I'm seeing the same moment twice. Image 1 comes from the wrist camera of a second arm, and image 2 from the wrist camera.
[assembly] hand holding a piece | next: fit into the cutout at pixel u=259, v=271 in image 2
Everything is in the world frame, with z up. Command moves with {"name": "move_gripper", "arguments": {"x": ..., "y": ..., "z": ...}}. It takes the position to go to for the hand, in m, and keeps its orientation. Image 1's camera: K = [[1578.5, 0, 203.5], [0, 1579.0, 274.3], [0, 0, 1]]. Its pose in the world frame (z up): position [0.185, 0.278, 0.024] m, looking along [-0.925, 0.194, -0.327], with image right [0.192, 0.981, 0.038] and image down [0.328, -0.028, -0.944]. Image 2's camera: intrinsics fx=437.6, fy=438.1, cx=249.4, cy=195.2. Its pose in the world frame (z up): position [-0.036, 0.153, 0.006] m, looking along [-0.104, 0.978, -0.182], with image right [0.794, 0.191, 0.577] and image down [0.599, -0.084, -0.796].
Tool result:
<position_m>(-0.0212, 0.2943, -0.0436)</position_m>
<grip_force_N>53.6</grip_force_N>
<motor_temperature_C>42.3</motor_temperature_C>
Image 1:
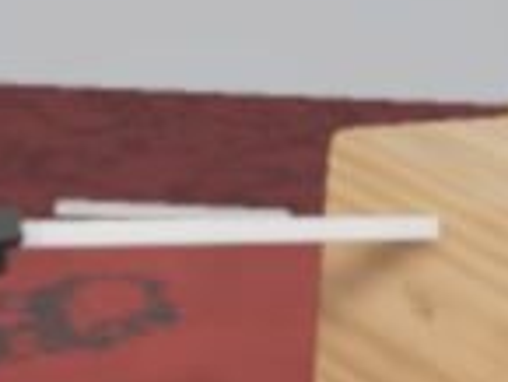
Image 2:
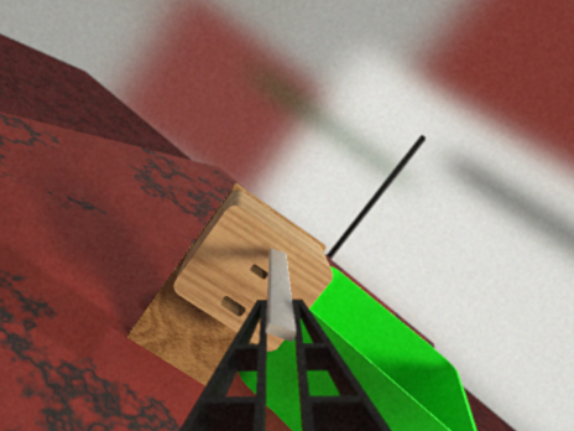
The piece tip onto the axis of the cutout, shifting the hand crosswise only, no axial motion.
{"name": "move_gripper", "arguments": {"x": -0.0228, "y": 0.2939, "z": -0.0564}}
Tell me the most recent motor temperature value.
42.3 C
